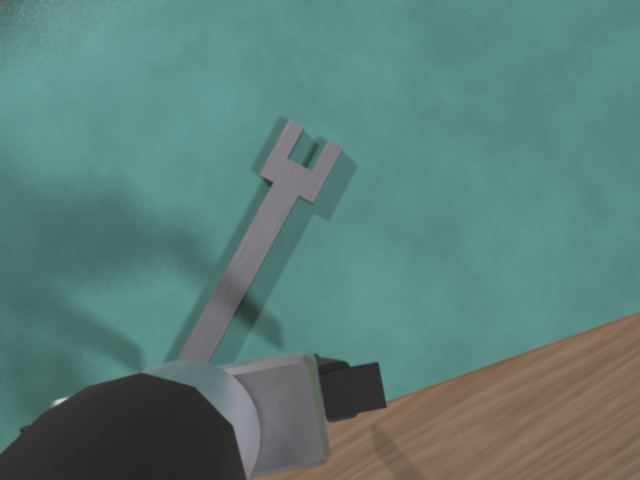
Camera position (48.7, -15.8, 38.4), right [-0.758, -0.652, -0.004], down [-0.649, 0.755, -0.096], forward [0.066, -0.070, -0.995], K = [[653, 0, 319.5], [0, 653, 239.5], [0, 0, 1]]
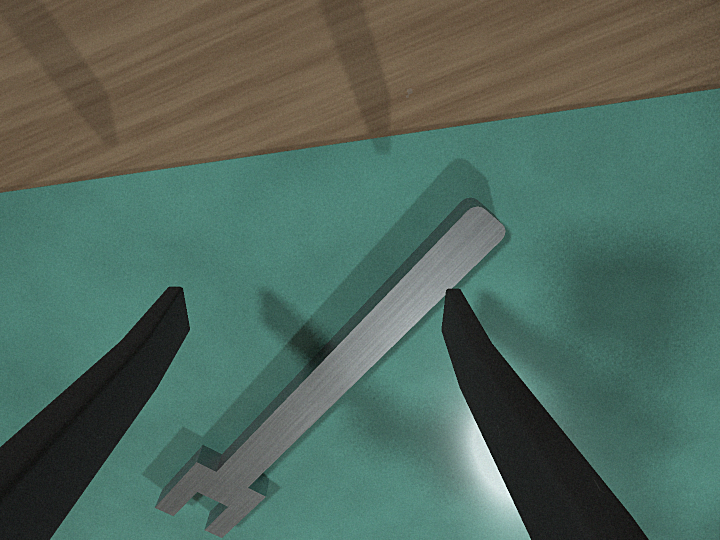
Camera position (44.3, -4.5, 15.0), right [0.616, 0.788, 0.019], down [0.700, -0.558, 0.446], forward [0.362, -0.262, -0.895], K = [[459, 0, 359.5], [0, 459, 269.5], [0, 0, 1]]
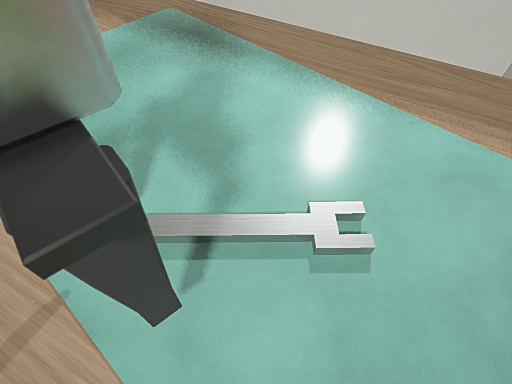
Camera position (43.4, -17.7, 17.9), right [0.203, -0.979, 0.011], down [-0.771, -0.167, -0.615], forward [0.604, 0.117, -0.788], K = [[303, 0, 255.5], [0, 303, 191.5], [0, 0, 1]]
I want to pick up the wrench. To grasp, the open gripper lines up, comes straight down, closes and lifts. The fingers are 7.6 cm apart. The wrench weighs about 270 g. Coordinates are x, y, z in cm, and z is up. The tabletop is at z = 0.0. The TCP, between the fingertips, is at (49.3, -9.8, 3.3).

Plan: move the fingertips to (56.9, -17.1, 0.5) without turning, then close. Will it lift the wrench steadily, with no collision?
No.

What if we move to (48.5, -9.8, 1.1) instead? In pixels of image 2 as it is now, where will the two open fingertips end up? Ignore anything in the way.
(190, 258) and (418, 260)

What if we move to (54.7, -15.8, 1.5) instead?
(199, 453) and (385, 453)

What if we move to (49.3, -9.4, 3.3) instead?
(194, 303) and (453, 304)
